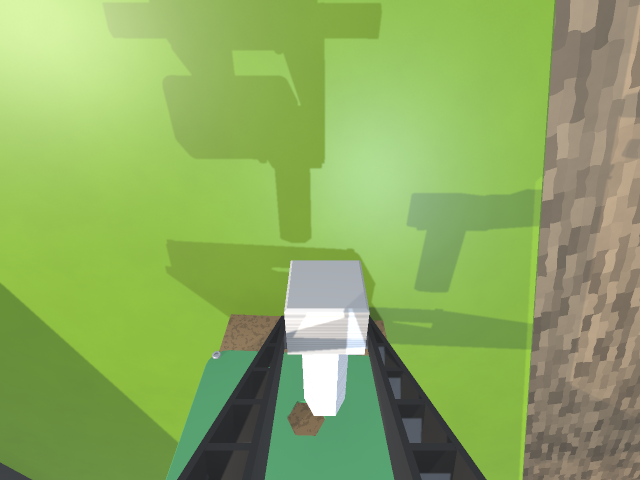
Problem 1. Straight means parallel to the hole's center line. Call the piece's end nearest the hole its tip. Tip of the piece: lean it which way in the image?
Left
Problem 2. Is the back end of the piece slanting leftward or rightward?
It slants leftward.
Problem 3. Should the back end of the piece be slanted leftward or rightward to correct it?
It should be slanted rightward.
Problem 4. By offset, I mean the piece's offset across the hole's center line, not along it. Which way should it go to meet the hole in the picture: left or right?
Left
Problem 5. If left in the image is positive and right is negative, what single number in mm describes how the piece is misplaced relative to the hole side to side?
-10 mm
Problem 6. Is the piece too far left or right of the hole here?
right
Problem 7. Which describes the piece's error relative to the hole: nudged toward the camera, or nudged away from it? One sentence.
It's nudged toward the camera.
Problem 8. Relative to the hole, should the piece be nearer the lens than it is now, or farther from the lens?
Farther
